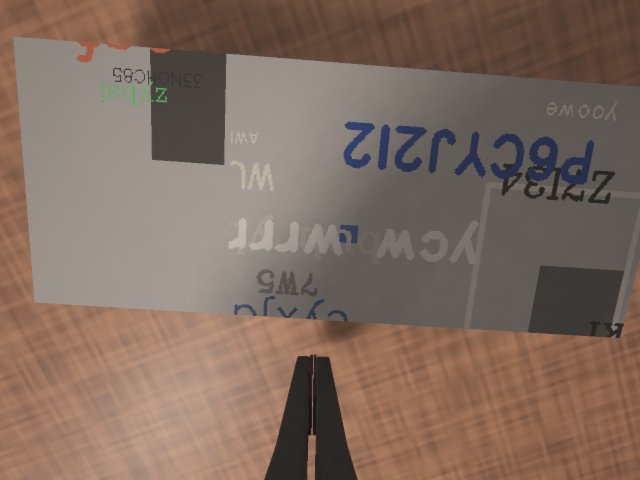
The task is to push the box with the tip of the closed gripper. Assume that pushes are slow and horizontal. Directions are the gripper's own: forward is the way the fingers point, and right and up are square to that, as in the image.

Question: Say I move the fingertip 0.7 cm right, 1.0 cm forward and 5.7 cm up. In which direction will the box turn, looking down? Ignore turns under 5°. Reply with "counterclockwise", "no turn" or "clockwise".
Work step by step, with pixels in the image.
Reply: The push goes from (313, 372) to (337, 208).
In the image, it goes mostly up.
The center of mass is at (338, 198).
The push's line passes through the center of mass.
Pushing up, through the center of mass, slides it with almost no turn.
Answer: no turn
